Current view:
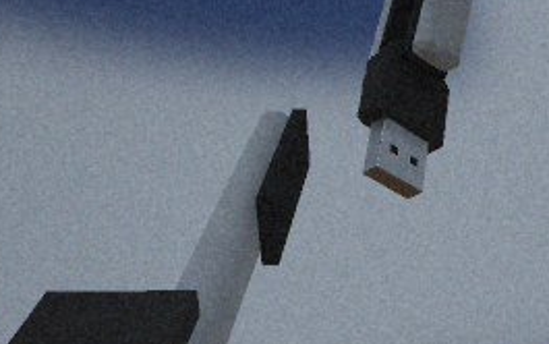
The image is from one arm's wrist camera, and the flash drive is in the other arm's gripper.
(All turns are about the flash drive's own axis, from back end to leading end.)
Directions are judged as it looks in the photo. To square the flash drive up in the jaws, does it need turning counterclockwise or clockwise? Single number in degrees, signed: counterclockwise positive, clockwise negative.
7

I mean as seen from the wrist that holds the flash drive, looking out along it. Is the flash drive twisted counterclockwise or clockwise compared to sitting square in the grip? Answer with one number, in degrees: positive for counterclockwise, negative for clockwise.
7

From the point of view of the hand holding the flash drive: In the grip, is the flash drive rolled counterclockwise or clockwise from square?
counterclockwise
